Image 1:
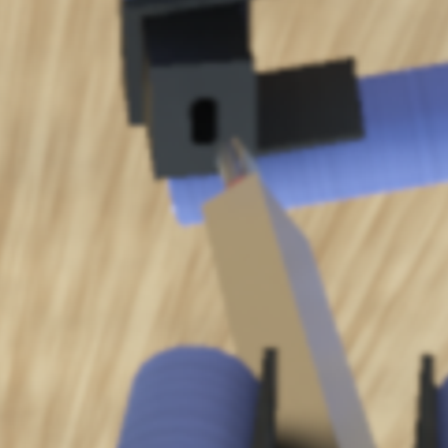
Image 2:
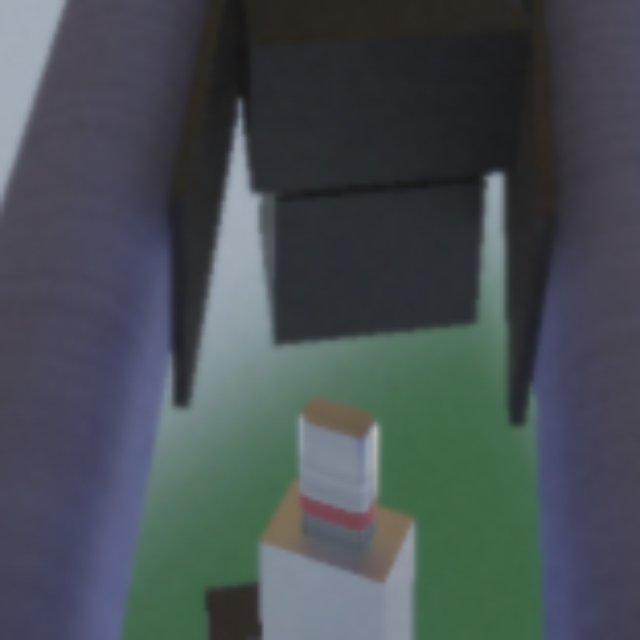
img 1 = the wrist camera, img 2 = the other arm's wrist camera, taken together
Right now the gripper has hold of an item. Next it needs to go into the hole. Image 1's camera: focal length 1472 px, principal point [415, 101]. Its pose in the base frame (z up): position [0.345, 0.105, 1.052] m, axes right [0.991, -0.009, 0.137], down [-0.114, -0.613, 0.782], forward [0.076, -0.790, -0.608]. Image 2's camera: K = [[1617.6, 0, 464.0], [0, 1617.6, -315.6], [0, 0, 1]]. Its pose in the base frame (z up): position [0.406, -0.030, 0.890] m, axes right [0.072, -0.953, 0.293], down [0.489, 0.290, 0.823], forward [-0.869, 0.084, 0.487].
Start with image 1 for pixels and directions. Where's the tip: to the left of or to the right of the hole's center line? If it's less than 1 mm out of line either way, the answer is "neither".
right

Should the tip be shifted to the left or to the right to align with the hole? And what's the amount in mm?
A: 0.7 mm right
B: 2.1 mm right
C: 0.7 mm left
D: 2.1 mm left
D

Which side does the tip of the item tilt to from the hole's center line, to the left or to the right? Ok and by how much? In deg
left, 0.9°

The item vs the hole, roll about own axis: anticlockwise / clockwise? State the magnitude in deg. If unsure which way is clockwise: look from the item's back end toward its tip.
anticlockwise, 31.3°

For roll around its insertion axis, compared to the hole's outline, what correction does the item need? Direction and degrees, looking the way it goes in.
Clockwise 31.3°

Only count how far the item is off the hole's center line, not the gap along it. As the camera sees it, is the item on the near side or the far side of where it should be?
the near side

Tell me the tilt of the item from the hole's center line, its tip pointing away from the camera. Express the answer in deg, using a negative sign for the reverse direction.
-1.4

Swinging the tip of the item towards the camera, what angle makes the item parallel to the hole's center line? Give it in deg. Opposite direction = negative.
-1.4
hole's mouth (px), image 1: [204, 121]
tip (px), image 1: [237, 159]
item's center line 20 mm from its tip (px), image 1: [278, 302]
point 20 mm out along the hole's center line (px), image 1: [233, 246]
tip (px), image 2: [337, 417]
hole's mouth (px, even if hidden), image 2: [364, 276]
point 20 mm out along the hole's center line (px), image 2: [355, 511]
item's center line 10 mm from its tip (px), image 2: [337, 534]
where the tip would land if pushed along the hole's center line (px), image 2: [341, 300]
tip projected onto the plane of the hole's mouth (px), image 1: [223, 104]

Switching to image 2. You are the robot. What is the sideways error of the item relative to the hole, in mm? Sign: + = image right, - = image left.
-1.4 mm

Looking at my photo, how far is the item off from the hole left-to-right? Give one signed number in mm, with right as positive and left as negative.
-1.4 mm
